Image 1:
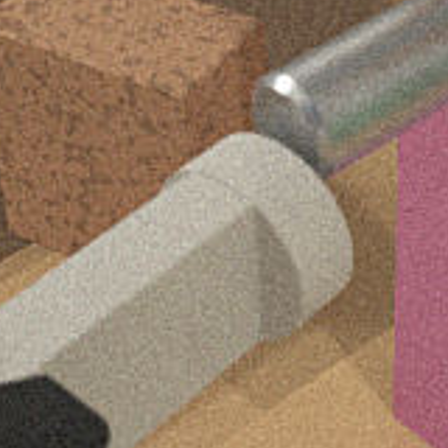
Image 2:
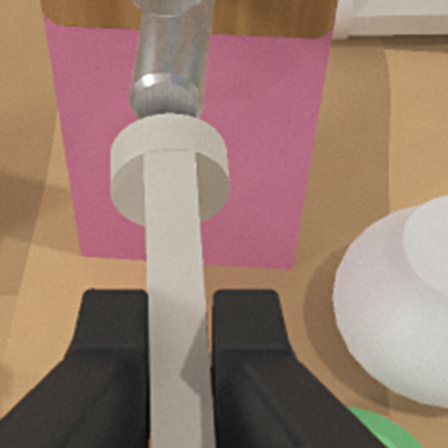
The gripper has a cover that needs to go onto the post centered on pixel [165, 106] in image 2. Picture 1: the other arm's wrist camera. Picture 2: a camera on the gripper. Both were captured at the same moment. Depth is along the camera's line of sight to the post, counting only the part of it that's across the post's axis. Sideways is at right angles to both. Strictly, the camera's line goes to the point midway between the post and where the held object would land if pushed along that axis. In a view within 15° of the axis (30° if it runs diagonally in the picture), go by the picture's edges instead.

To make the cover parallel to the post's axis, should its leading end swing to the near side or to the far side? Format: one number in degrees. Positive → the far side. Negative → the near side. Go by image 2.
-1

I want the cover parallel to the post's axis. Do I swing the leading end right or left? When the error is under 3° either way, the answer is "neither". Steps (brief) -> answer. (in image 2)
Leading end at (168, 155)
50 mm back along its center line: (180, 409)
If it were straight, that would be at (137, 409)
The difference has a component of 42.9 px right
At about 6.92 px/mm, that's 42.9 / 6.92 = 6.2 mm
Its back end leans asin(6.2 / 50) = 7° that way, so its leading end points left
So: Right

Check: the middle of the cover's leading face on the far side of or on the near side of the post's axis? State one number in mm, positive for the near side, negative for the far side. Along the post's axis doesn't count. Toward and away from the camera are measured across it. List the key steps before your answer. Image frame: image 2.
Image 2: leading end at (168, 155), post at (165, 106)
Image 1: leading end at (280, 215), post at (285, 133)
Let g be the gap along the axis, d the offset away from image 2's camera, and s the offset to the right in image 2
s ≈ 1.5 mm
In image 2 it looks 8.2 mm out along the axis: 0.69 g + 0.72 d - 0.01 s = 8.2
In image 1 it looks 7.3 mm across the axis (down is positive): 0.61 d + 0.79 s = 7.3
Solving: g = 1.4 mm, d = 10.0 mm
So: -10.0

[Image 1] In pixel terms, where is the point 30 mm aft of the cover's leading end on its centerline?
(67, 381)

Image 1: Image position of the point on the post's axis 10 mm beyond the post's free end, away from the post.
(209, 176)

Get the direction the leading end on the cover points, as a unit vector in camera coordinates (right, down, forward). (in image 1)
[0.63, -0.44, 0.64]

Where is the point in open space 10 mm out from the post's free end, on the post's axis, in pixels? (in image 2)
(159, 150)

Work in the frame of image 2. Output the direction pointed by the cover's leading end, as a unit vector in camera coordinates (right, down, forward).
[-0.04, -0.84, 0.55]

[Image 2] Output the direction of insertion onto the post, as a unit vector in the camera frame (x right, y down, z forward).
[0.08, -0.84, 0.54]

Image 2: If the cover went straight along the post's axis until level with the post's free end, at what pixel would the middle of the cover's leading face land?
(169, 150)

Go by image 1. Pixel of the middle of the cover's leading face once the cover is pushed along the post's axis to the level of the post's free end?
(290, 209)
